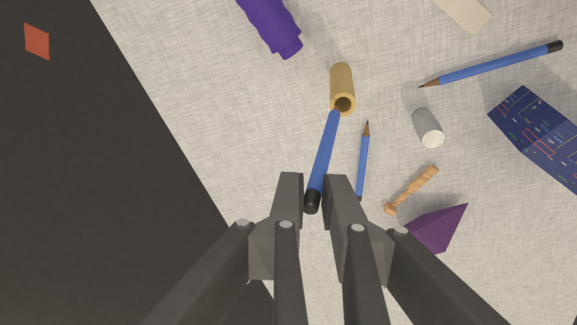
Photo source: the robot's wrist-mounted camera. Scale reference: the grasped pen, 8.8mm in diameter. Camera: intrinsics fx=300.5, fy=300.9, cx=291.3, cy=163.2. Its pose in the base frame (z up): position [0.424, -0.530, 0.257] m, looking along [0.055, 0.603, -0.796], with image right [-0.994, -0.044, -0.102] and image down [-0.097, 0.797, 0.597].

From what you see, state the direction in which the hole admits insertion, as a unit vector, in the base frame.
[0.00, 0.00, -1.00]
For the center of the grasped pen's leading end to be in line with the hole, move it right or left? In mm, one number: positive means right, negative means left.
4
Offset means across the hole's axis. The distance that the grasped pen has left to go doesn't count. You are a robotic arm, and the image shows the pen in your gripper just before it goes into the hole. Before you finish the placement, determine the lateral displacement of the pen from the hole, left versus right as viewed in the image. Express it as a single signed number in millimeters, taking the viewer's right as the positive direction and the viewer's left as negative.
-4 mm
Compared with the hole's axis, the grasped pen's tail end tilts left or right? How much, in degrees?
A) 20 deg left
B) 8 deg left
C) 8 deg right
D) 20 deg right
B
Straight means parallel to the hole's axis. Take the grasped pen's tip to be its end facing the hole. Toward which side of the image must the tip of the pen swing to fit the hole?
Left
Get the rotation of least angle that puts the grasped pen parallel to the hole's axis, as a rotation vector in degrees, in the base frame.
[1, -8, 0]
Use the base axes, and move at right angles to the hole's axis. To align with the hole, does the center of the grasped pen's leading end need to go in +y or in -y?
+y
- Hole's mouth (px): (342, 105)
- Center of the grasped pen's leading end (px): (337, 103)
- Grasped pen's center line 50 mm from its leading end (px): (328, 137)
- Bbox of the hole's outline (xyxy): [334, 97, 351, 112]
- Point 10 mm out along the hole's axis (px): (343, 110)
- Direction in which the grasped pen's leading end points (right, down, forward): [0.24, -0.60, 0.77]
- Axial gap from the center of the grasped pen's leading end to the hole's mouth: 2 mm
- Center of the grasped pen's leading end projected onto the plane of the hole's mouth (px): (337, 103)
